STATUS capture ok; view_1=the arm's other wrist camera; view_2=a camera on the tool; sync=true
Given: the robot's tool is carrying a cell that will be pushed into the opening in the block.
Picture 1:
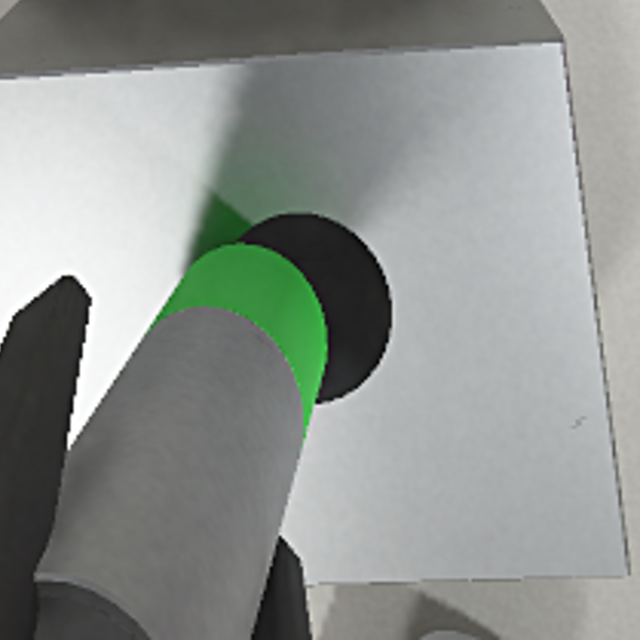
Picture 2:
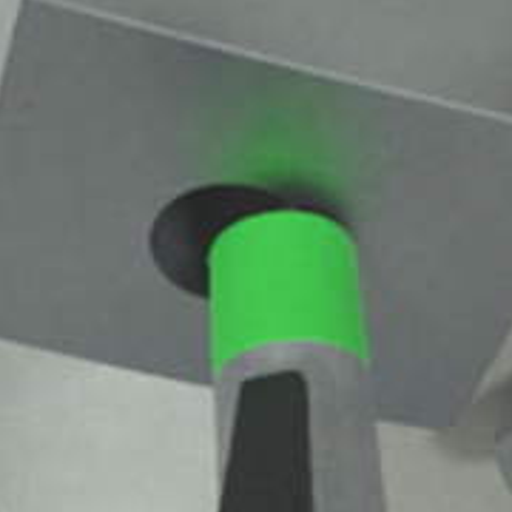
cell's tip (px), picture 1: (246, 334)
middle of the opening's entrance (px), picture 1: (302, 307)
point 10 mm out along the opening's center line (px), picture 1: (298, 375)
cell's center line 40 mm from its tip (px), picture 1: (114, 625)
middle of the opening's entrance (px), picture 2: (229, 244)
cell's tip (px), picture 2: (282, 255)
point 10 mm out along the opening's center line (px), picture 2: (228, 314)
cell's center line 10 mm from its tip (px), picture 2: (288, 337)
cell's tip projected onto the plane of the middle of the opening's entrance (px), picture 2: (281, 246)
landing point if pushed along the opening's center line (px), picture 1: (248, 325)

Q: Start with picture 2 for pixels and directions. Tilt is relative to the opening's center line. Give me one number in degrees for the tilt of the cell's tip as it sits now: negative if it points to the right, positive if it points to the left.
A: +2.3°

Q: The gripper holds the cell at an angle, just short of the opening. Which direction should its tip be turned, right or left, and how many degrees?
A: Right, 2.3 degrees

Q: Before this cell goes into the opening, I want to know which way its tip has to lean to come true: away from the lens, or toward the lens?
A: Away from the lens

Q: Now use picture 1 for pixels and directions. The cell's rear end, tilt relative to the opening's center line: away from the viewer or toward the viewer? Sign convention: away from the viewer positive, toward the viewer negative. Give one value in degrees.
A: -7.4

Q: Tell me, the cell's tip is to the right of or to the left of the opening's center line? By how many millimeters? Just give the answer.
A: left, 4.6 mm

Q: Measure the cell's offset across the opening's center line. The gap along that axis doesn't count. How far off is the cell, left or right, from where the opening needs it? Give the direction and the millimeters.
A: 4.6 mm left
